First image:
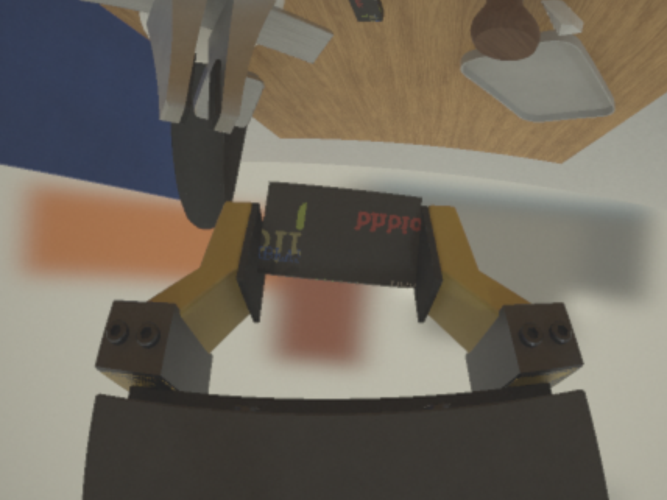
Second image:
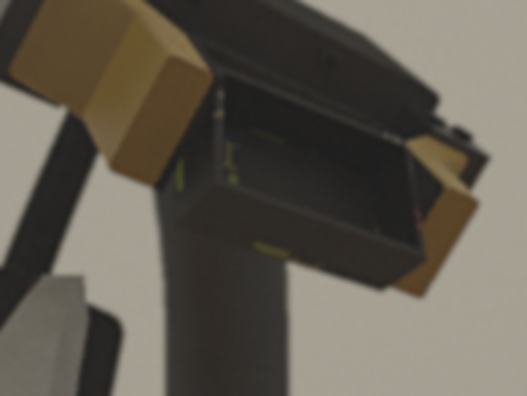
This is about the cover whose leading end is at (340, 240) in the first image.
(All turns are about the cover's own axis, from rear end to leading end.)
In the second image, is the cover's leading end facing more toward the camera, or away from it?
Toward
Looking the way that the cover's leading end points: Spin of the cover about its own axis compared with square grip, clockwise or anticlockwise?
Clockwise
